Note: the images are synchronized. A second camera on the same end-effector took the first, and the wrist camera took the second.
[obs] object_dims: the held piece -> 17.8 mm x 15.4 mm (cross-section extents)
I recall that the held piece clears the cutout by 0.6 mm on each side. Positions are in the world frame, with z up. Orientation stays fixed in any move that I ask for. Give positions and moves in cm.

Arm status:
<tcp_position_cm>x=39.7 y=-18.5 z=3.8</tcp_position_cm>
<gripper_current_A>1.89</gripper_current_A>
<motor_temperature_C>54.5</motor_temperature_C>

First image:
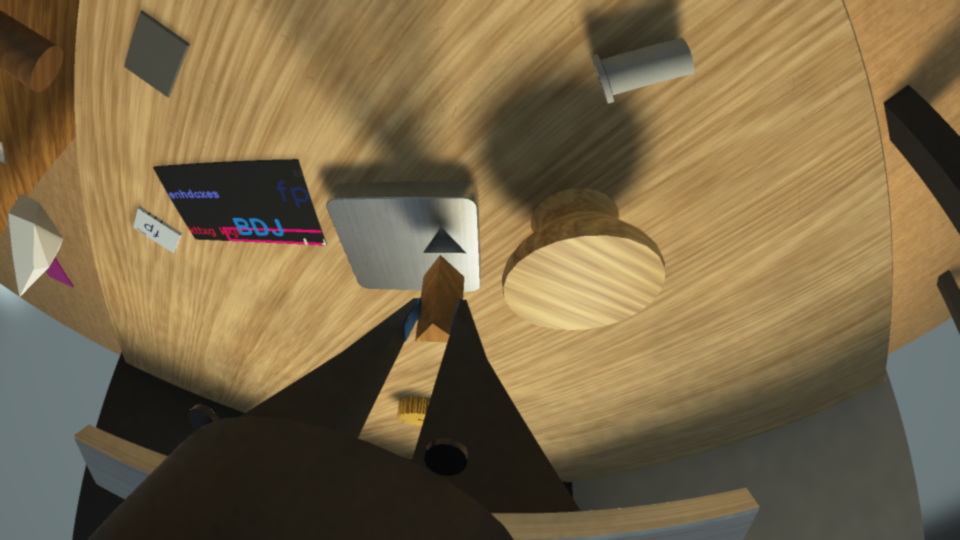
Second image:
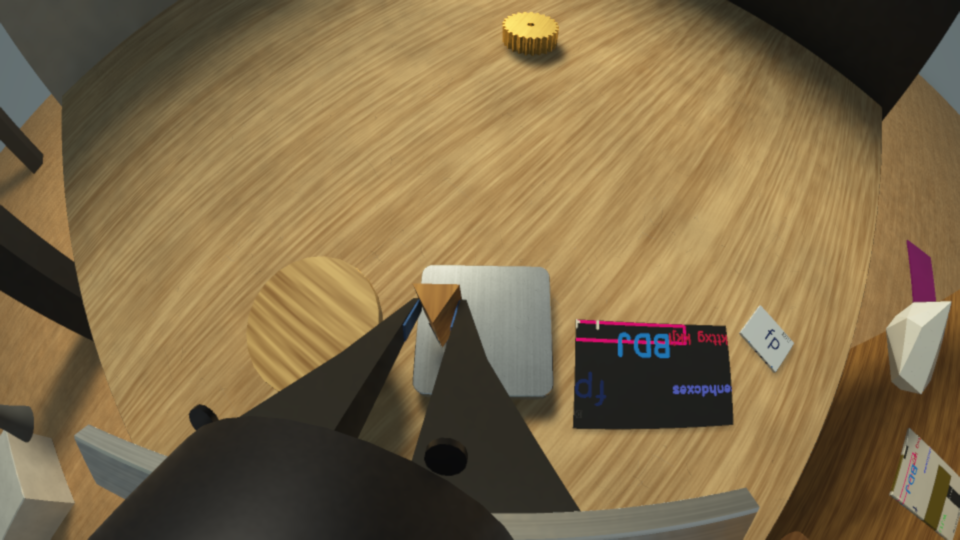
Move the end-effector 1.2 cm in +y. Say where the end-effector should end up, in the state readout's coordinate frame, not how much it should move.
x=39.7 y=-17.3 z=3.8
